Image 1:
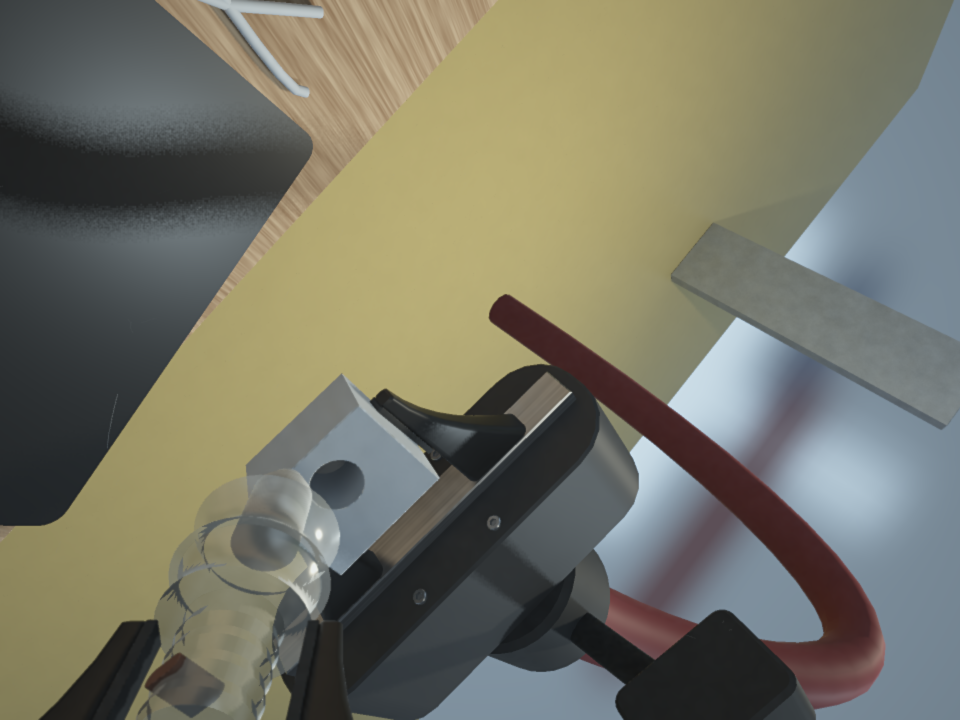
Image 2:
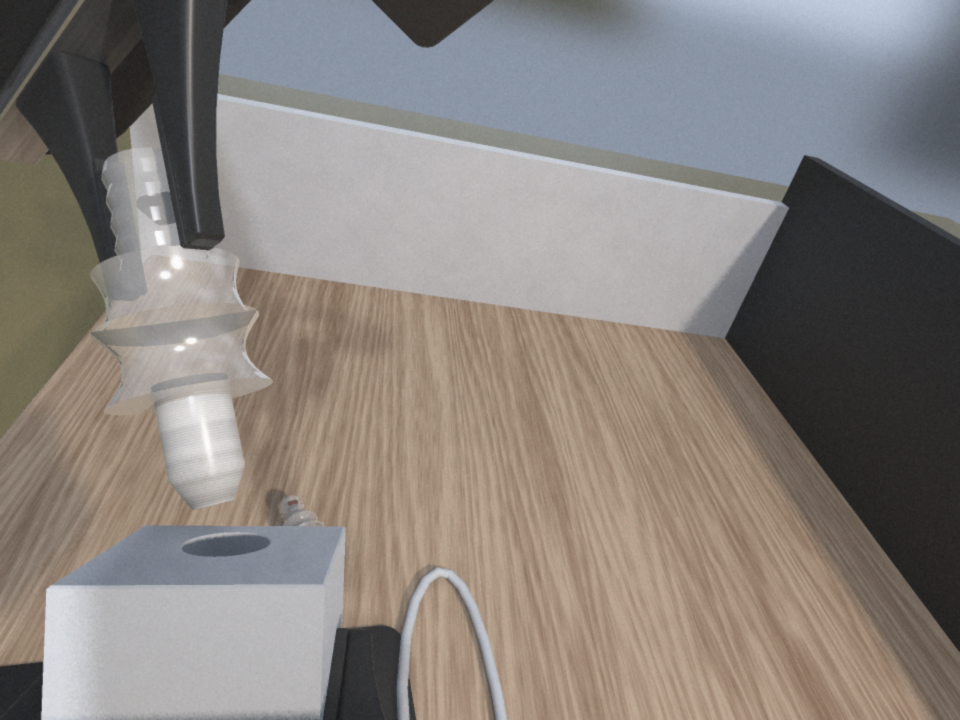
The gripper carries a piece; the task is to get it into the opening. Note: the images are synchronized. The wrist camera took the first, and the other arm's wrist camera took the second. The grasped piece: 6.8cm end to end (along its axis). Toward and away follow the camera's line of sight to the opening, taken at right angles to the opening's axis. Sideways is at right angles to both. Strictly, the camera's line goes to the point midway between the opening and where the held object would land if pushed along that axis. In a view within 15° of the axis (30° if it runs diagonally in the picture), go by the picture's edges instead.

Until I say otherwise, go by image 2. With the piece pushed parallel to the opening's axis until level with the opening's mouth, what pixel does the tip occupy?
[213, 525]
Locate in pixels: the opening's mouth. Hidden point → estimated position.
[227, 543]
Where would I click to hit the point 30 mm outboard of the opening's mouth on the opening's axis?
[233, 368]
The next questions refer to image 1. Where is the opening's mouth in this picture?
[337, 485]
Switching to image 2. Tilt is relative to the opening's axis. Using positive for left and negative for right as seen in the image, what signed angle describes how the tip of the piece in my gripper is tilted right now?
-12°
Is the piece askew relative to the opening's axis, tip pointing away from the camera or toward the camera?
Toward
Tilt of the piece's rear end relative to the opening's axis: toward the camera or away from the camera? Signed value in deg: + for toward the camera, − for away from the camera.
-12
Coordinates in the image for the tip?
[213, 504]
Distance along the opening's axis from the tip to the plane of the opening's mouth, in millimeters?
4 mm
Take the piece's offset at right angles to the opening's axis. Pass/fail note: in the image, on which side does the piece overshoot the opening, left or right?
Left
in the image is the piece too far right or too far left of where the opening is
too far left
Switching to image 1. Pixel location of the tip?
[287, 481]
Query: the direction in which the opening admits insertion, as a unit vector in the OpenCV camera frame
[-0.36, -0.29, 0.89]
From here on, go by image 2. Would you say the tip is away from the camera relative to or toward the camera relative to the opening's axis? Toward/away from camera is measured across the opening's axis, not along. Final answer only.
Away
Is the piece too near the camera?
No
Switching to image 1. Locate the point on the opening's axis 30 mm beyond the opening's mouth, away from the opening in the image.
[360, 550]
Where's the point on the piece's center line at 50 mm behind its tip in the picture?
[228, 643]
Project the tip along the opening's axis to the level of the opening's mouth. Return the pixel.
[286, 474]
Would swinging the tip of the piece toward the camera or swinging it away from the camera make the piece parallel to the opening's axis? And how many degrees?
Away, 1 degree
